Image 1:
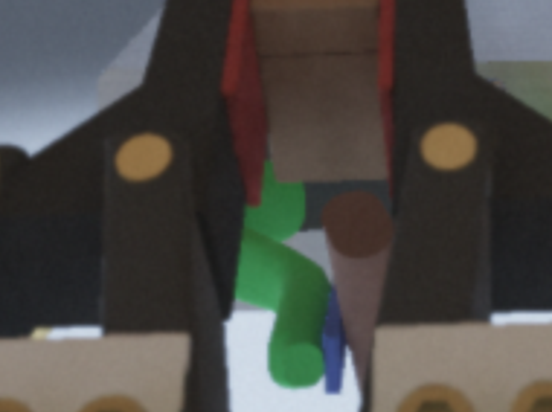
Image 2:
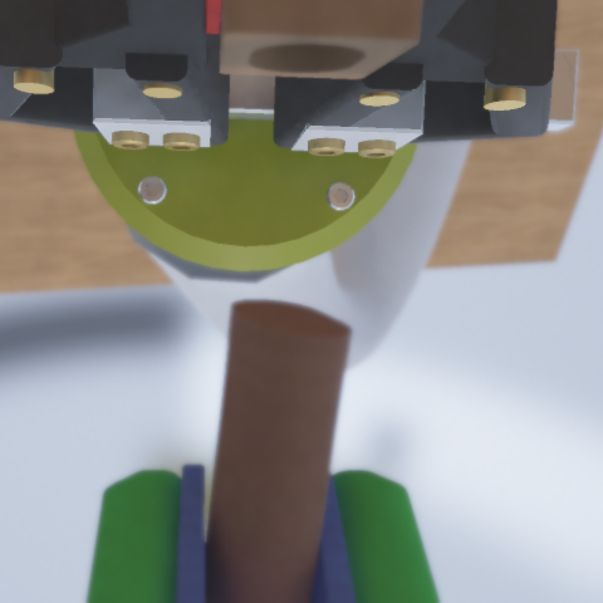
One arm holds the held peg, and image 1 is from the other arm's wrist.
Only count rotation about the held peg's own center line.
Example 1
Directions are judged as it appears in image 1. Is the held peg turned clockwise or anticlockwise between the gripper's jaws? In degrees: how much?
Anticlockwise, 22 degrees
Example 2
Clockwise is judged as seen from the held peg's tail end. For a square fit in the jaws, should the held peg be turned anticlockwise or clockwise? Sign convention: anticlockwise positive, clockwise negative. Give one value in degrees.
22
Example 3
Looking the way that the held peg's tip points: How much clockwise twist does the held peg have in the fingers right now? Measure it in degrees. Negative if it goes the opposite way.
22
